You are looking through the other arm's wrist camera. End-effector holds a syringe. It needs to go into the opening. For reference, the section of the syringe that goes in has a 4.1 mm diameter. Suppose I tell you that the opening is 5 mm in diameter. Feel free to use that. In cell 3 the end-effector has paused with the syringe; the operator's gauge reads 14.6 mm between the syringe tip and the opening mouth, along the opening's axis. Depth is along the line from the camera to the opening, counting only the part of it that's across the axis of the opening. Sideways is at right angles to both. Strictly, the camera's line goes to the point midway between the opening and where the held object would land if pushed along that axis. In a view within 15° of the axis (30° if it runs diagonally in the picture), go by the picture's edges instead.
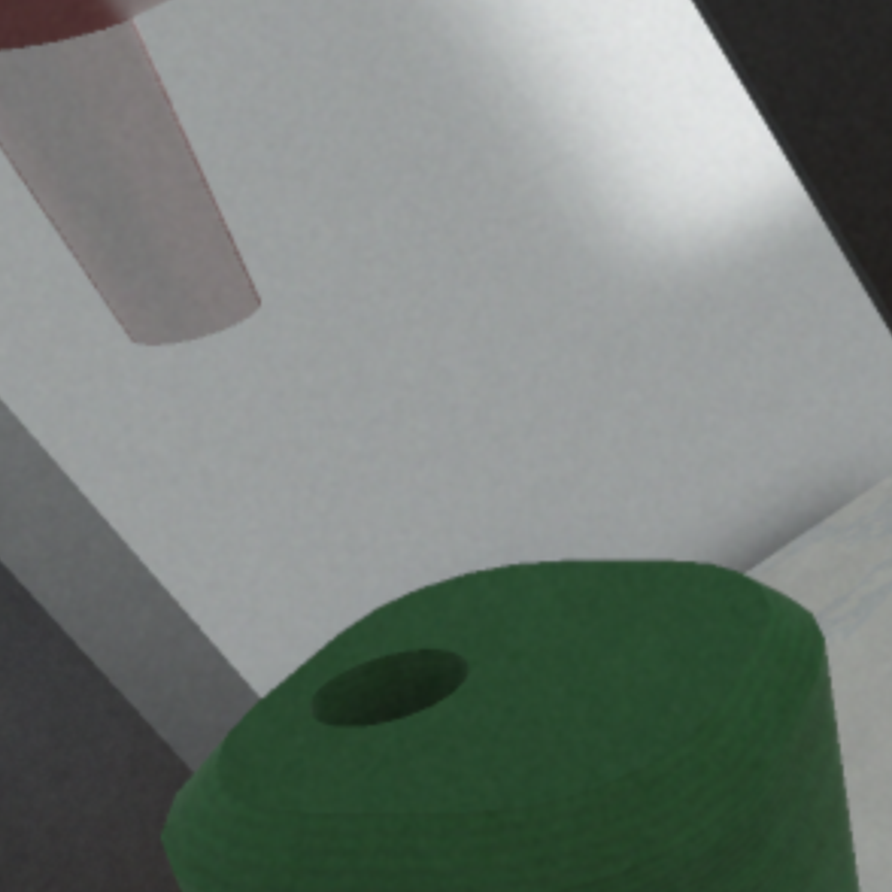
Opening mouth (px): x=391, y=686
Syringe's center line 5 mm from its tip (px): x=103, y=151
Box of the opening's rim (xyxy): [309, 649, 468, 726]
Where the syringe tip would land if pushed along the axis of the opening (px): x=336, y=736

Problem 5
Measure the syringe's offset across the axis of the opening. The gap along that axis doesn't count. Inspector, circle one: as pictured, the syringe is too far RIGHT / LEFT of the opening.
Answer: Left

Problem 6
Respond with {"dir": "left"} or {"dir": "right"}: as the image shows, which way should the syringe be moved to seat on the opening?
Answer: {"dir": "right"}

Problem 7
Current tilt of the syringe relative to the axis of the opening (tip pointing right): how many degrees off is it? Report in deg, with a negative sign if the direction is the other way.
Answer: 9

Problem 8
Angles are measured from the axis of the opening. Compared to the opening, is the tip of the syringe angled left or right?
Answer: Right.

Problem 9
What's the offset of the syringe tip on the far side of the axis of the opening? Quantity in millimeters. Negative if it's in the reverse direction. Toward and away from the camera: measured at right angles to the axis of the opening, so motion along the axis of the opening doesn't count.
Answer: -2

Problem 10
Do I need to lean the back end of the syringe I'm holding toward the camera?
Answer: No.

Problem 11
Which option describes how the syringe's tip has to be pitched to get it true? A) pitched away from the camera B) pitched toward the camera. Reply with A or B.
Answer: B
